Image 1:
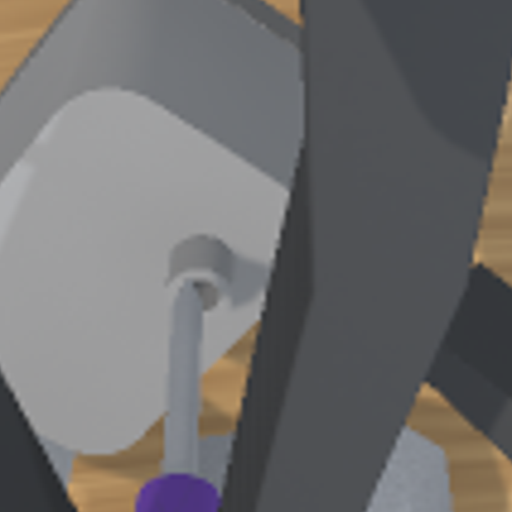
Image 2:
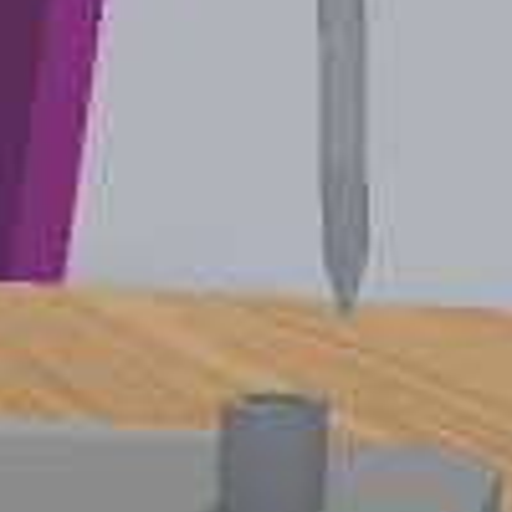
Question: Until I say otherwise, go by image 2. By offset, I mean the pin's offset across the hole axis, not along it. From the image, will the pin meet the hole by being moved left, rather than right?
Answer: Yes
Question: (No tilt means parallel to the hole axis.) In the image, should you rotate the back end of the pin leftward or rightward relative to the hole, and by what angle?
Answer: Rightward, 3°
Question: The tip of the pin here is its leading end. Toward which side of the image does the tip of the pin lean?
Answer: Right
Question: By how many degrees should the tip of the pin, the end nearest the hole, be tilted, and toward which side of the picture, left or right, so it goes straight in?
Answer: 3° to the left
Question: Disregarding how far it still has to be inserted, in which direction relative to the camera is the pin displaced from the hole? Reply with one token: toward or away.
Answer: away
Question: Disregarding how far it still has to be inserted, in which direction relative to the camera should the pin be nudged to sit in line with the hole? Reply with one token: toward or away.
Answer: toward
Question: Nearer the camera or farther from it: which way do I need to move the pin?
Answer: Nearer the camera.
